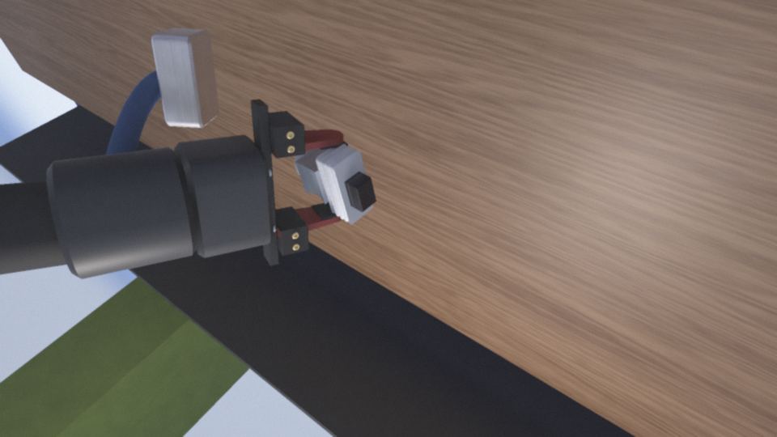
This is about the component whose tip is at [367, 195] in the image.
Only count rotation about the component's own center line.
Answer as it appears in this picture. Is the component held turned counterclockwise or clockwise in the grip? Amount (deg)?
counterclockwise, 18 deg
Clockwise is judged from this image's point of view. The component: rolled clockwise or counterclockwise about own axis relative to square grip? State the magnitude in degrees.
counterclockwise, 18 deg
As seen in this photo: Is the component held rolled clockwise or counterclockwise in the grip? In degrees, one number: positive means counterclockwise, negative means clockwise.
18
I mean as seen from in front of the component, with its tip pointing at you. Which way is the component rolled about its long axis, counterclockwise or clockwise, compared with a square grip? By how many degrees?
counterclockwise, 18 deg
